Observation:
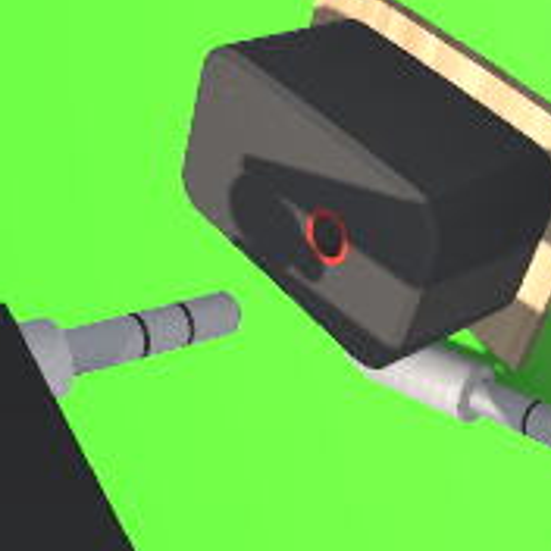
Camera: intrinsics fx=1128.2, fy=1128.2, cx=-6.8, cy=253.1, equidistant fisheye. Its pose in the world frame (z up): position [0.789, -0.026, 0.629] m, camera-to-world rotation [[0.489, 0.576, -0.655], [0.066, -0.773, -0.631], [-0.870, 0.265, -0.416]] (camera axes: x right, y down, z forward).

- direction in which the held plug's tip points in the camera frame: [0.89, -0.18, 0.42]
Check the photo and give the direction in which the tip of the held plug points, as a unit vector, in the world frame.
[0.05, -0.07, -1.00]
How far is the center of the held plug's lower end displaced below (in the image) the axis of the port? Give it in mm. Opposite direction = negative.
+5
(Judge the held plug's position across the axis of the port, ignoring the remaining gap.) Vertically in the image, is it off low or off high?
Low
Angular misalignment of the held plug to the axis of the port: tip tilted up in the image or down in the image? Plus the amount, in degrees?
5° down
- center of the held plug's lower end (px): (231, 311)
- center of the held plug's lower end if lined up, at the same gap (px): (227, 272)
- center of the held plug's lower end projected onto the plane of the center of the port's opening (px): (329, 272)
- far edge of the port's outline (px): (314, 241)
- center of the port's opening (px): (327, 236)
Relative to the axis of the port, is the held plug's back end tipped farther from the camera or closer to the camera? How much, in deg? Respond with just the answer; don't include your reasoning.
1° closer
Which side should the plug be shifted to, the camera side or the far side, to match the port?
The camera side, 2 mm.
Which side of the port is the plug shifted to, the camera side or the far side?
The far side, 2 mm.
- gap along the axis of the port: 20 mm
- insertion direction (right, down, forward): [0.87, -0.27, 0.42]
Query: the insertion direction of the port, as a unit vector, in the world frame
[0.00, 0.00, -1.00]
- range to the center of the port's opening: 17.4 cm
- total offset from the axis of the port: 6 mm
